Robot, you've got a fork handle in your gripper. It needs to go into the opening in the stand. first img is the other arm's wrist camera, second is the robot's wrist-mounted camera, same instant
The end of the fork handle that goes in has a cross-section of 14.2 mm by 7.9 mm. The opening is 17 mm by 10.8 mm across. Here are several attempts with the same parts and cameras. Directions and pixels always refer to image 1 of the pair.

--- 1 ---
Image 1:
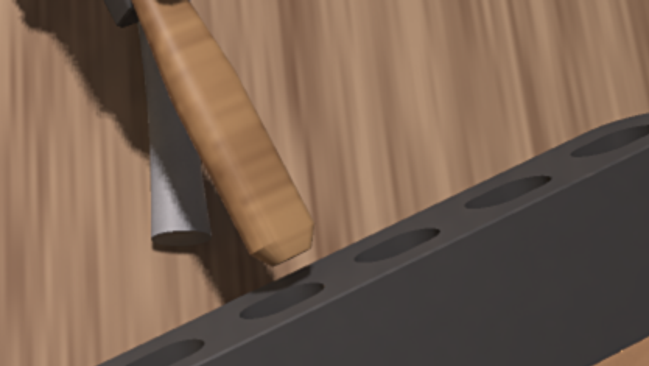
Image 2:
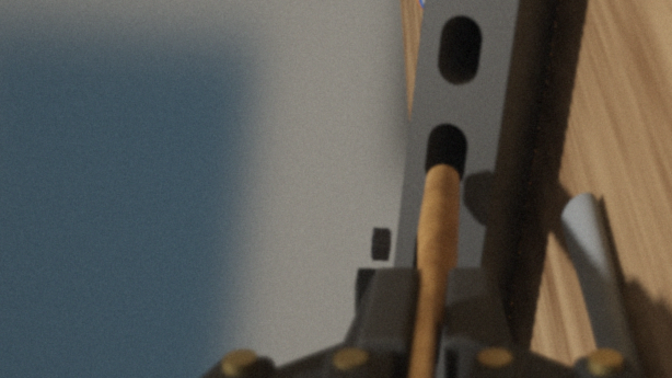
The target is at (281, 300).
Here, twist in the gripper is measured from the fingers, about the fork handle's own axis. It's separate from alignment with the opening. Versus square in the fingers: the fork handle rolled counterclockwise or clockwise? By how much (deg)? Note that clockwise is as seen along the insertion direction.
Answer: 0 degrees

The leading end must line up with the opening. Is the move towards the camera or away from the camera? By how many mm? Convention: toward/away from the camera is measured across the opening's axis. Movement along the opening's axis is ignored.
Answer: towards, 5.4 mm

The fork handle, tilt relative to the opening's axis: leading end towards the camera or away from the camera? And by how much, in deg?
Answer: towards, 18 degrees

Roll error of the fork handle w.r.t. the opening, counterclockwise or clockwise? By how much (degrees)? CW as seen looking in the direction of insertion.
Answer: counterclockwise, 8 degrees

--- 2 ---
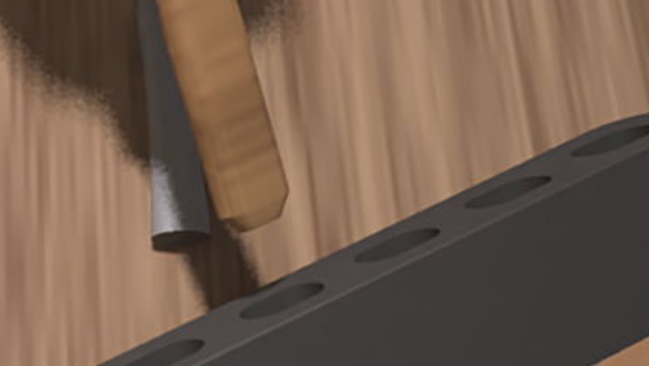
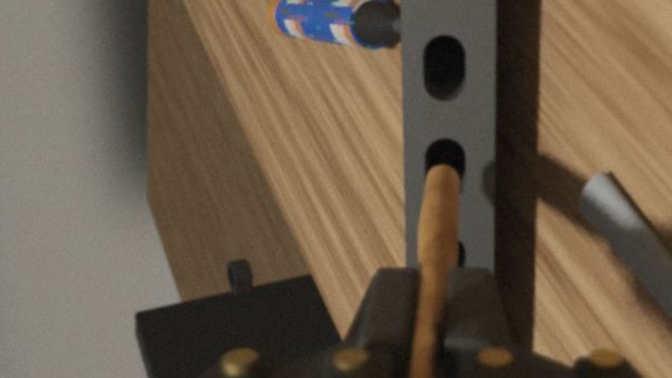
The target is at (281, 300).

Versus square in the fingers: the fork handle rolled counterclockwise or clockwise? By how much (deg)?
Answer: 0 degrees

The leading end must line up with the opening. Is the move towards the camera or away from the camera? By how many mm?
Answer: 0.0 mm

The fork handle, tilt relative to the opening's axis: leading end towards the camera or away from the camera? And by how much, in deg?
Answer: 0 degrees

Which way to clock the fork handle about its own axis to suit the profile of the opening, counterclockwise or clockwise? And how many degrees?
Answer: 0 degrees

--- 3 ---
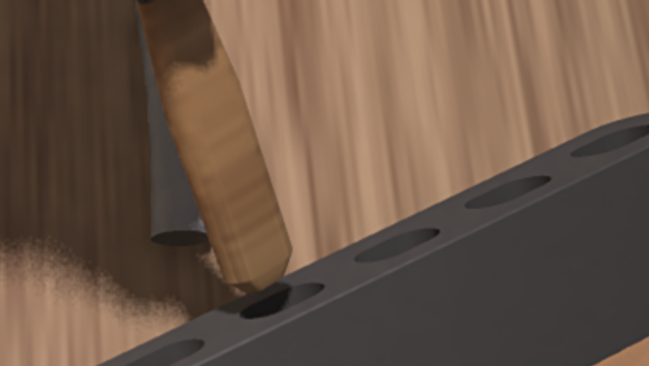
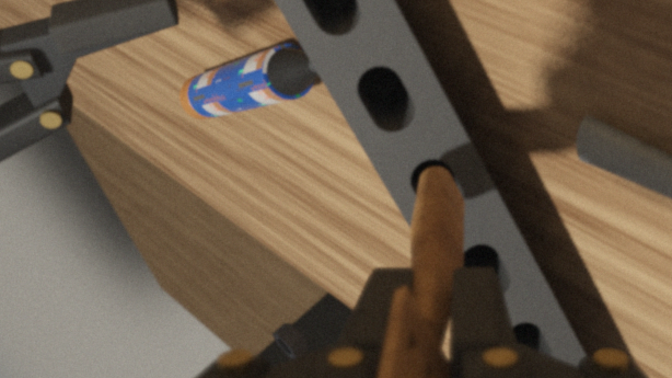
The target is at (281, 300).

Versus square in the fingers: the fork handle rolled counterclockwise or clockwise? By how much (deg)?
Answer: counterclockwise, 27 degrees

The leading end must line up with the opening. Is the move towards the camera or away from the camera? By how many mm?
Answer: towards, 0.4 mm

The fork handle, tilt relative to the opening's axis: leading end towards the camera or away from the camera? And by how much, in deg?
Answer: away, 11 degrees

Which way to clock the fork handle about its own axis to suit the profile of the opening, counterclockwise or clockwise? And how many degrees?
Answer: counterclockwise, 1 degree

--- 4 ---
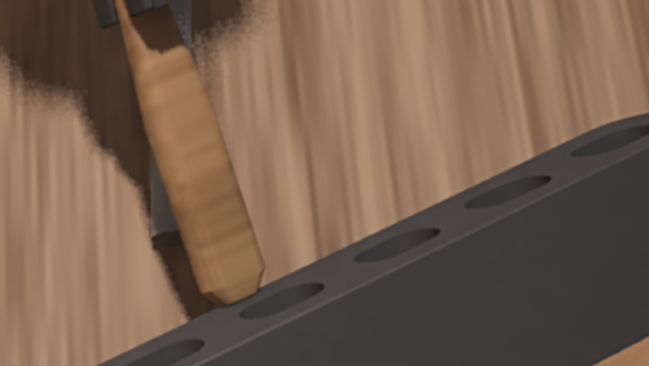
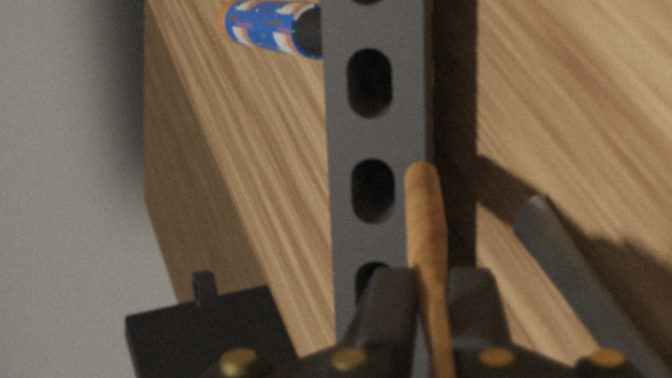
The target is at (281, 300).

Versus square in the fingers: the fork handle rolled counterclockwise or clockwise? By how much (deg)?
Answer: 0 degrees

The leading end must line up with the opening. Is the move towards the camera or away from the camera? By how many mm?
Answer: towards, 9.3 mm

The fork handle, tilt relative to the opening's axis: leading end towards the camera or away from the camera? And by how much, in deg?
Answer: towards, 5 degrees

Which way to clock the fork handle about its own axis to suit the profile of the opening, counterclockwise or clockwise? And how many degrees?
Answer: 0 degrees

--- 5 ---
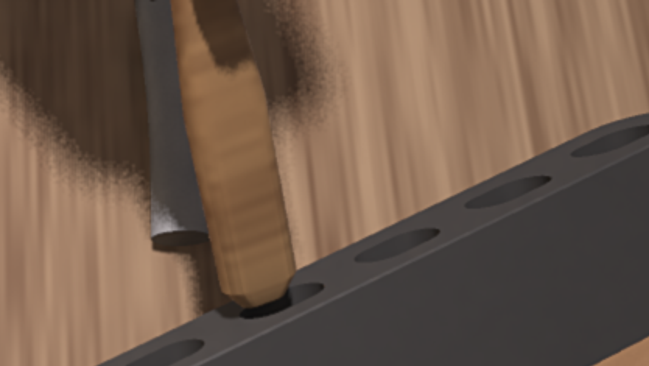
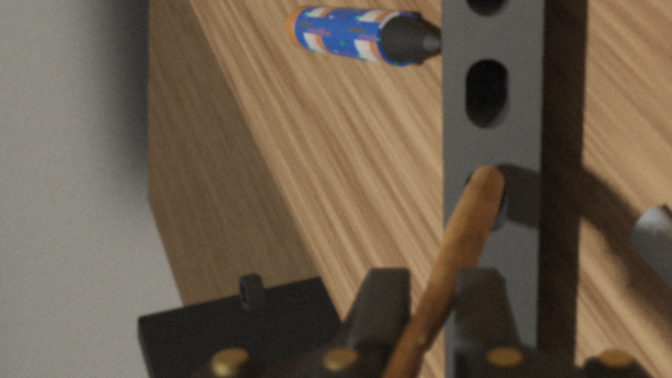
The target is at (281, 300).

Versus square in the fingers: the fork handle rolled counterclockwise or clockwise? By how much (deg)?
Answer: clockwise, 13 degrees

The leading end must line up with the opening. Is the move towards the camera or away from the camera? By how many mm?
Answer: away, 1.9 mm

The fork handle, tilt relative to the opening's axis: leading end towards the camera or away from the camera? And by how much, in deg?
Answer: away, 8 degrees

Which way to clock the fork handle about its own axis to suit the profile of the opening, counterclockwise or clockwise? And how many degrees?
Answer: counterclockwise, 13 degrees
